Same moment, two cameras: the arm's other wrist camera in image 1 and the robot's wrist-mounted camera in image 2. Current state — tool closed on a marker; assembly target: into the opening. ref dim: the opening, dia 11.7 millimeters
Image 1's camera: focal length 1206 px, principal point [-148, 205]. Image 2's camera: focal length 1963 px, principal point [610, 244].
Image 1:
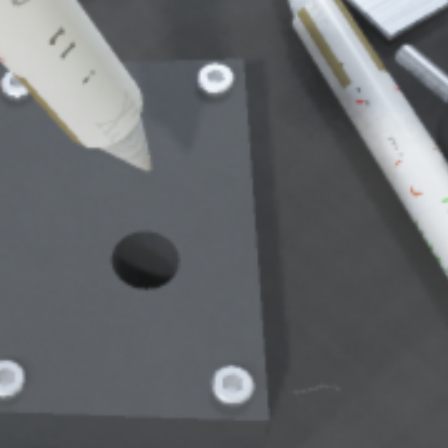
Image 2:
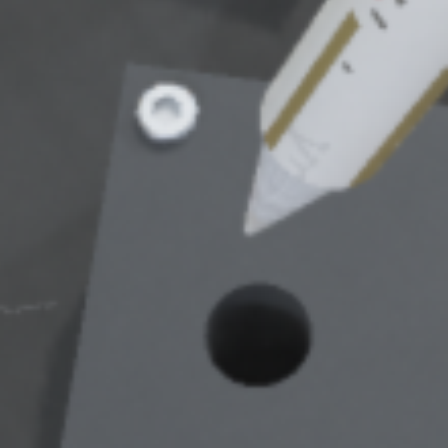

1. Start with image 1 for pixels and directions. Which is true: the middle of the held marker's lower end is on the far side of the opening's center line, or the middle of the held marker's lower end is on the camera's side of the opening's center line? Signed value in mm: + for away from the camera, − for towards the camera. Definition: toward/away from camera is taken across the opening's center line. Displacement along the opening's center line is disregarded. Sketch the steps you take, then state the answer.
Bottom at [148, 167], opening at [145, 260]
Gap along the axis ≈ 35.2 mm
Pushed straight in, it lands at [142, 274]
Its miss has a component of 14.8 px towards the camera
Scale that way ≈ 5.05 px/mm
Offset = 14.8 / 5.05 = 2.9 mm
=> -2.9
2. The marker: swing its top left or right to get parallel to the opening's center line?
Right
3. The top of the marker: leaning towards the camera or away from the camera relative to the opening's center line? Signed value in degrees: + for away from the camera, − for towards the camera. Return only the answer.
-12
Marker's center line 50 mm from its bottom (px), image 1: [29, 19]
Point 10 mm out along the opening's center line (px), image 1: [146, 232]
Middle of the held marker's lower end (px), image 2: [250, 228]
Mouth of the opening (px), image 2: [258, 335]
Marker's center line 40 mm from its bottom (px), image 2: [395, 33]
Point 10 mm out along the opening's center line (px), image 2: [254, 315]
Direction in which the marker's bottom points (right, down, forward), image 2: [-0.43, 0.36, 0.83]
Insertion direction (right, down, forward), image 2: [-0.12, 0.25, 0.96]
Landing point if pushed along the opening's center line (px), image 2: [267, 309]
